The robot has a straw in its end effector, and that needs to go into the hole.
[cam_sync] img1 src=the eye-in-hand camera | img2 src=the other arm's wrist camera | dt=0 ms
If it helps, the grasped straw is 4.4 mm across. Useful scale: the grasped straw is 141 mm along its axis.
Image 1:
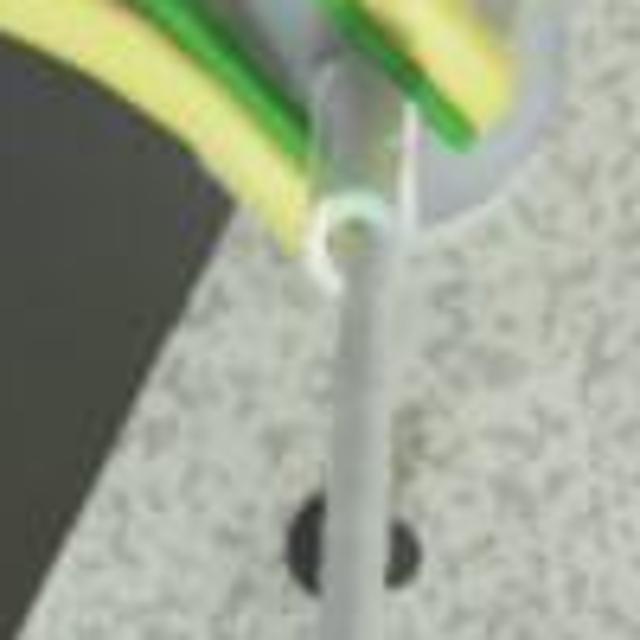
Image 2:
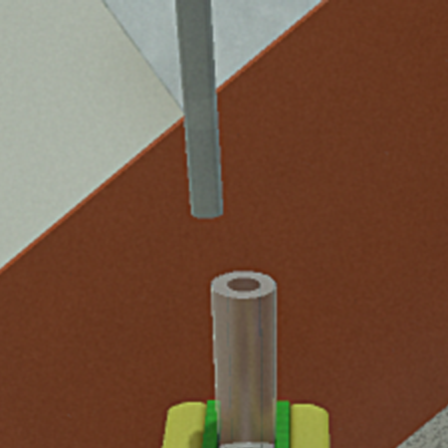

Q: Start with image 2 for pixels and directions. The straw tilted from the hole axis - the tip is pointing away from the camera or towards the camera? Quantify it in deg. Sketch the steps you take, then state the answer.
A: If it were straight, the straw would be seen about 70° from end-on
It's seen about 69° from end-on
Its tail end leans 70 - 69 = 1° towards the camera, so its tip points away from the camera
Final answer: 1° away
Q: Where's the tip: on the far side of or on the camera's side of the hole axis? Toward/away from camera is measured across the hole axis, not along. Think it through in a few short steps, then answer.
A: Image 2: tip at (207, 212), hole at (243, 284)
Image 1: tip at (371, 250), hole at (355, 246)
Let g be the gap along the axis, d the offset away from image 2's camera, and s the offset to the right in image 2
s ≈ -4.8 mm
In image 2 it looks 9.8 mm out along the axis: 0.91 g + 0.41 d + 0.01 s = 9.8
In image 1 it looks 1.4 mm across the axis (right is positive): 0.8 d - 0.59 s = 1.4
Solving: g = 11.6 mm, d = -1.8 mm
Final answer: camera's side
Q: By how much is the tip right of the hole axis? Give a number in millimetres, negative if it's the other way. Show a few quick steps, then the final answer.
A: Tip at (207, 212), hole at (243, 284)
Gap along the axis ≈ 11.6 mm
Pushed straight in, it lands at (210, 290)
Its miss has a component of 33.3 px left
Scale that way ≈ 6.89 px/mm
Offset = 33.3 / 6.89 = 4.8 mm
Final answer: -4.8
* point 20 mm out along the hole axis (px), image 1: (348, 355)
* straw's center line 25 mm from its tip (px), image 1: (363, 386)
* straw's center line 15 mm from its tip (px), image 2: (199, 98)
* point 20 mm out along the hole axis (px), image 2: (240, 145)
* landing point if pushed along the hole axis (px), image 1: (374, 190)
